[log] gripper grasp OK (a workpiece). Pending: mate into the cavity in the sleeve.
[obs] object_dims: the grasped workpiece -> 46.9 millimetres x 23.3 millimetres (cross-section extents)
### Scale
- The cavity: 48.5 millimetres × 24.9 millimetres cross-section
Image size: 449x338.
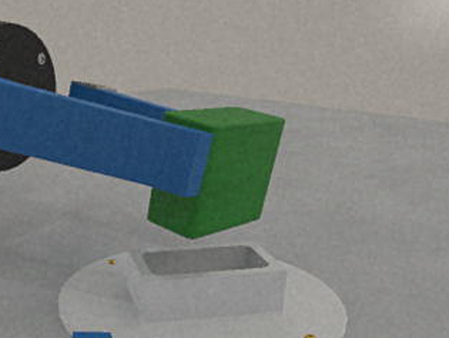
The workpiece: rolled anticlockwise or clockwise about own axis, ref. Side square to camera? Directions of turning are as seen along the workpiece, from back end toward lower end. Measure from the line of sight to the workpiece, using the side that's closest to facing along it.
Clockwise
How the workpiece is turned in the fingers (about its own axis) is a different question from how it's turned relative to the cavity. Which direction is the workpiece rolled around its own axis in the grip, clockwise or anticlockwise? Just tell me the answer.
Clockwise
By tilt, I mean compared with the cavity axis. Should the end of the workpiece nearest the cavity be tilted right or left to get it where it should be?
right
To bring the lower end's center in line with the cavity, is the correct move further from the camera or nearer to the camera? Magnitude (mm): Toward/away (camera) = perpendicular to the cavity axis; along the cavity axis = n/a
Further, 5 mm
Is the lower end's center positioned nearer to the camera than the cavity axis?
Yes
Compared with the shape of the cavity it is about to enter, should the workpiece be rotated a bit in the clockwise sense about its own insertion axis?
Yes
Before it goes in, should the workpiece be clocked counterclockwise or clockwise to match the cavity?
clockwise
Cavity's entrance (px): [203, 259]
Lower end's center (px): [205, 219]
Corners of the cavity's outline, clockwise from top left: [139, 252], [248, 244], [273, 266], [153, 276]
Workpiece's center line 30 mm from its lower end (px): [221, 142]
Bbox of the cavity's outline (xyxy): [139, 244, 273, 276]
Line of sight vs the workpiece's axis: 71°
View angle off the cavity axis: 68°
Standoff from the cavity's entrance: 19 mm
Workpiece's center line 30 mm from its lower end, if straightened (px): [210, 141]
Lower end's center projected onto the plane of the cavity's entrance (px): [202, 264]
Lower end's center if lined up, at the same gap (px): [206, 215]
